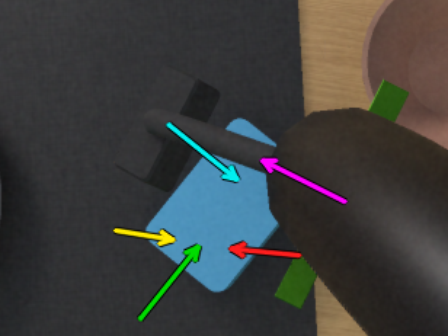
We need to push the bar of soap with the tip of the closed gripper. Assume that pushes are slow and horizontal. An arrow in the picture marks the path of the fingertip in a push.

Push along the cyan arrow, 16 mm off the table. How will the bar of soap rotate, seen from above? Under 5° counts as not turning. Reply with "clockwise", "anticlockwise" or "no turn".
clockwise
